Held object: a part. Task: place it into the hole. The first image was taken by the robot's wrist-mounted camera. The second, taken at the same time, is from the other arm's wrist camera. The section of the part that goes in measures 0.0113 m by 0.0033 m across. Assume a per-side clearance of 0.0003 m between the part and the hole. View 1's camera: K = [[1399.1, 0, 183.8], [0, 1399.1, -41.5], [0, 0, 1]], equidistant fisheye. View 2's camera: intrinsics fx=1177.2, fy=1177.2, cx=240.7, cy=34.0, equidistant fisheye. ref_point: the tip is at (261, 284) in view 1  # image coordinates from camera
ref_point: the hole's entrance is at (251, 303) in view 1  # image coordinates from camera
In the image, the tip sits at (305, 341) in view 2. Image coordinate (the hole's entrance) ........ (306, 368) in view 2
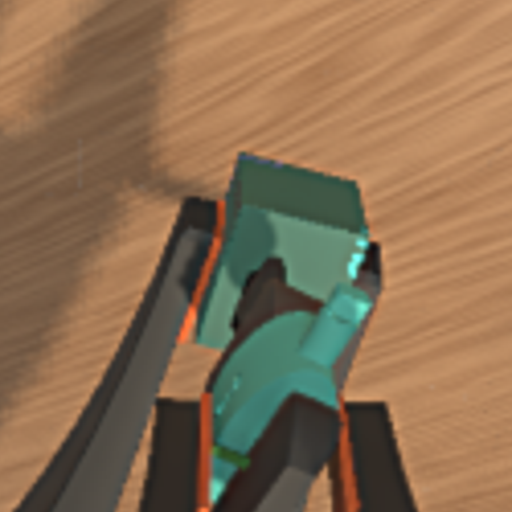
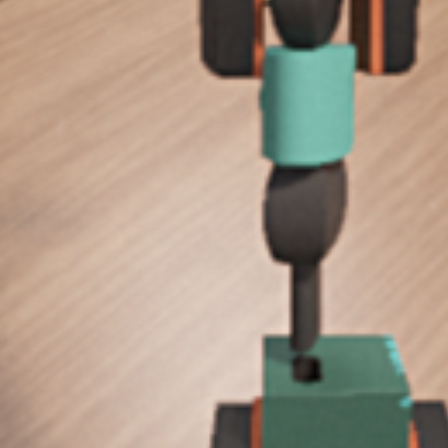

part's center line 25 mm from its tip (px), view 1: (266, 370)
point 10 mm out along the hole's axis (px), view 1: (253, 335)
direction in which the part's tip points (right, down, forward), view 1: [0.02, -0.26, 0.97]
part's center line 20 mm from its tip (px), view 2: (307, 208)
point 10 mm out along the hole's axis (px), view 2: (307, 302)
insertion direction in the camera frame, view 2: [0.00, 1.00, 0.06]
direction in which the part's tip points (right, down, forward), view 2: [0.00, 1.00, 0.06]
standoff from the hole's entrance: 2.6 mm
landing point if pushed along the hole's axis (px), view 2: (305, 357)
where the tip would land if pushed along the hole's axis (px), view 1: (261, 276)
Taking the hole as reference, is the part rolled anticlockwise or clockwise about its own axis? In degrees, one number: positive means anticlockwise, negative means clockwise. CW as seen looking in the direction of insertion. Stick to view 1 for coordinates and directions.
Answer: -12.2
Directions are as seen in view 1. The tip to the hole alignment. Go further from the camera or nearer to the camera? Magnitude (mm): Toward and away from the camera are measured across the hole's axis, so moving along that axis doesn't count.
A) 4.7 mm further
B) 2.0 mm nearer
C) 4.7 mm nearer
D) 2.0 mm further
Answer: A
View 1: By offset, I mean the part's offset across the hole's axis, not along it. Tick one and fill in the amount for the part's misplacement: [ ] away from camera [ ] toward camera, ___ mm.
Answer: Toward camera, 4.7 mm
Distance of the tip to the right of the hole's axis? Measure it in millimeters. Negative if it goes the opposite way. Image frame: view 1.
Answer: 1.7
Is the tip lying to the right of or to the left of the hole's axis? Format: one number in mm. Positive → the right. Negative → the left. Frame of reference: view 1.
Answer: 1.7
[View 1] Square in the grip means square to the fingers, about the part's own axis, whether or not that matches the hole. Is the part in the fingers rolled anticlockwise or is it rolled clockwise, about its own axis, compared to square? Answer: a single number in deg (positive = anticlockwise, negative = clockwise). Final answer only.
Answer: -26.7
